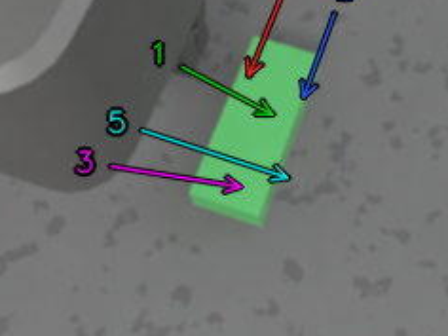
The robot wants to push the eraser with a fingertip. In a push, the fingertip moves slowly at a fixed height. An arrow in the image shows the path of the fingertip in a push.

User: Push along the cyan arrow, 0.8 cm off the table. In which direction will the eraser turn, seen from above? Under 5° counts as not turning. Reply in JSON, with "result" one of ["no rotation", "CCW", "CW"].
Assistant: {"result": "CCW"}
